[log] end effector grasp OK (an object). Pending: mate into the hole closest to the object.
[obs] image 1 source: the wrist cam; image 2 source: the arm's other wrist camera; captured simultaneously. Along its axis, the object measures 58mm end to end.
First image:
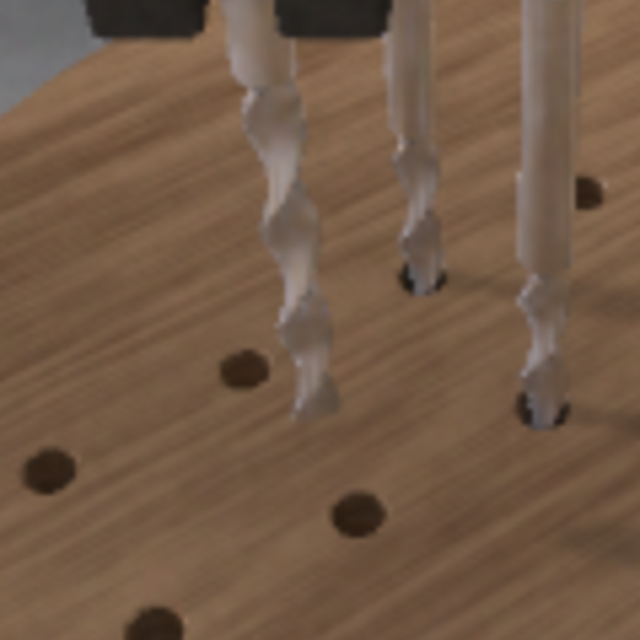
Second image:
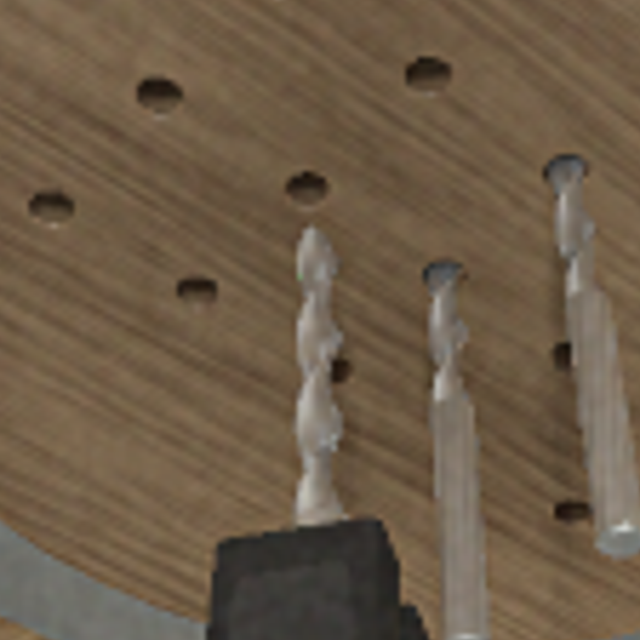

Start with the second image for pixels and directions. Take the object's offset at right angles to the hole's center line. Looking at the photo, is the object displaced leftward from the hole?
No
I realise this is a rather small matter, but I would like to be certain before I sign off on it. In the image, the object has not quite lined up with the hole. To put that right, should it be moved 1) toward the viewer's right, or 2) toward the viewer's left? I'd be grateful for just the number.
2
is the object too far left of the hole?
no
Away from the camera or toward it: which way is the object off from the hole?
toward
